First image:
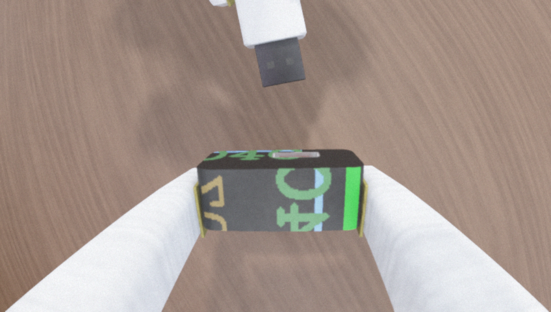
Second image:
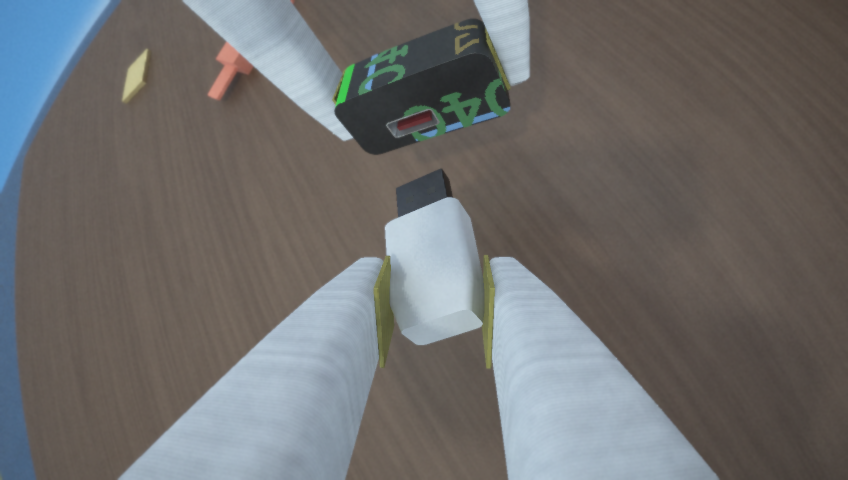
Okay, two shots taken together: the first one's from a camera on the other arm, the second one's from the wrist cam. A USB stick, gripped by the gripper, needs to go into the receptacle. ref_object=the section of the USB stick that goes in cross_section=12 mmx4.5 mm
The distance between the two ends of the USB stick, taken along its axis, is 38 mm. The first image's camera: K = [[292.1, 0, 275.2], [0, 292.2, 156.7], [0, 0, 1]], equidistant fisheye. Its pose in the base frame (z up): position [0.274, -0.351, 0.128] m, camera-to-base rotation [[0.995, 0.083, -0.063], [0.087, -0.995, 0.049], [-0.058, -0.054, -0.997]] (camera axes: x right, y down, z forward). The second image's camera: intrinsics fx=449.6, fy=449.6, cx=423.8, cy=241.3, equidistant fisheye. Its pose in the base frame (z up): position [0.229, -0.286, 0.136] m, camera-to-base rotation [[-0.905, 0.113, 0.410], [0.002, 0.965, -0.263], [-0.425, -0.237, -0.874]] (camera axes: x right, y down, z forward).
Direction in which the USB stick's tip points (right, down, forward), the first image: [0.19, 0.95, 0.26]

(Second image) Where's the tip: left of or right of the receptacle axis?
Right
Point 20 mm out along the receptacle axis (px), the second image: (407, 181)
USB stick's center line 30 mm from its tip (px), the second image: (437, 293)
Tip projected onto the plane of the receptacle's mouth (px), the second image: (425, 125)

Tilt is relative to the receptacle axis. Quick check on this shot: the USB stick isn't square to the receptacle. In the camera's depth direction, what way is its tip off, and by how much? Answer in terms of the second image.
Away from the camera, 6.3°

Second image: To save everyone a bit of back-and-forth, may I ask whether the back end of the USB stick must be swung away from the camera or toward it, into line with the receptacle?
Away

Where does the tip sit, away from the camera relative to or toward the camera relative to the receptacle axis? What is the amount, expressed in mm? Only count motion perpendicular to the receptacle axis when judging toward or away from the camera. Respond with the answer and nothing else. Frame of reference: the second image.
0 mm
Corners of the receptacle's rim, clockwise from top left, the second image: (386, 124), (430, 109), (438, 122), (396, 137)

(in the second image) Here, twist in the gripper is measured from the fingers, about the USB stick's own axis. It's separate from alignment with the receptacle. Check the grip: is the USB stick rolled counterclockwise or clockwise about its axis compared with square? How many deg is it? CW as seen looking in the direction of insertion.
Counterclockwise, 23.7 degrees
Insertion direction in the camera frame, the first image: [0.03, 0.97, 0.24]
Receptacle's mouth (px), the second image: (412, 123)
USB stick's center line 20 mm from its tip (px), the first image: (270, 14)
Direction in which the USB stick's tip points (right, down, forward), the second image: [-0.10, -0.78, 0.62]

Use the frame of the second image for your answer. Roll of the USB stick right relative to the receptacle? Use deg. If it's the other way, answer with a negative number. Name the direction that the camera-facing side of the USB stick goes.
-0.7
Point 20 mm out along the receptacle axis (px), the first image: (294, 83)
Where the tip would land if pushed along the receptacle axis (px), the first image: (286, 153)
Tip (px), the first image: (284, 83)
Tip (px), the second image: (422, 183)

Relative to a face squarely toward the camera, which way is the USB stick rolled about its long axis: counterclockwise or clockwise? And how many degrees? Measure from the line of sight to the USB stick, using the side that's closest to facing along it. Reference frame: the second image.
Counterclockwise, 21.2 degrees

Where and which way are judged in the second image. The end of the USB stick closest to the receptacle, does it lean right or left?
It leans left.

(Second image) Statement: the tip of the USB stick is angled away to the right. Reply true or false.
false
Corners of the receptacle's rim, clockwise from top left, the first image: (274, 153), (317, 152), (318, 156), (273, 157)
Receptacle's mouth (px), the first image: (295, 154)
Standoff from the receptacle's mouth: 20 mm
